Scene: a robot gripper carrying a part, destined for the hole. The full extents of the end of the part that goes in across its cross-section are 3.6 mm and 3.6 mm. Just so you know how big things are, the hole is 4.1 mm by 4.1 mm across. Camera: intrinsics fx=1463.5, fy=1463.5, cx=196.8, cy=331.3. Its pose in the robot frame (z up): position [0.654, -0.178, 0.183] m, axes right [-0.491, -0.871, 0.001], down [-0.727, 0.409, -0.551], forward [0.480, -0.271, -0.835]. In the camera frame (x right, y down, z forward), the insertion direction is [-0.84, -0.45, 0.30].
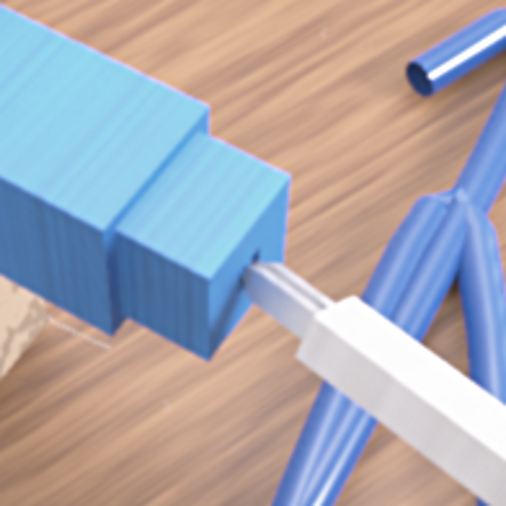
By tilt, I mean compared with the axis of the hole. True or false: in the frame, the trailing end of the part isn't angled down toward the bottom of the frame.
False
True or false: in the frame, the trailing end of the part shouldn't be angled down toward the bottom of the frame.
True
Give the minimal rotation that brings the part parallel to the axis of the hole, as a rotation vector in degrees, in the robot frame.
[0, 0, 10]
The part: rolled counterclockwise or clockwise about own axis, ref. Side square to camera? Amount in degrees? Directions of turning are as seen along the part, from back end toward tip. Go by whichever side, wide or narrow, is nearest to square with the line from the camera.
Can't tell exactly from this view: somewhere between 15° counterclockwise and 50° counterclockwise. A closer look or another angle would help.
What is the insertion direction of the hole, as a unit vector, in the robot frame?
[0.89, 0.47, 0.00]
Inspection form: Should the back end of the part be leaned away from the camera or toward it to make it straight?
The back end should be leaned 6° away from the camera.
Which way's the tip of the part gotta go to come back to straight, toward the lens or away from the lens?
Toward
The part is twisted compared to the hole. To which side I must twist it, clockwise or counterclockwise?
Counterclockwise
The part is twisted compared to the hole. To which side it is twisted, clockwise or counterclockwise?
Clockwise
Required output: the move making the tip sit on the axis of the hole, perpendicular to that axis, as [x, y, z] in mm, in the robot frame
[0.2, -0.4, -1.0]
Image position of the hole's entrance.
[248, 271]
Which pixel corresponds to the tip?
[249, 270]
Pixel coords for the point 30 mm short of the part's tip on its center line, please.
[475, 438]
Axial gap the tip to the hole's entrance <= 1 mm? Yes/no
yes
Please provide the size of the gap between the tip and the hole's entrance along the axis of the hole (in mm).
0 mm
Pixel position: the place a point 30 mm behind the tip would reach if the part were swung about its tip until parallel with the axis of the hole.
[503, 402]
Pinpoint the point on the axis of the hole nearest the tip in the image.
[251, 272]
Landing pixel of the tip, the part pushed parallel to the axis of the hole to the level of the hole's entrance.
[246, 269]
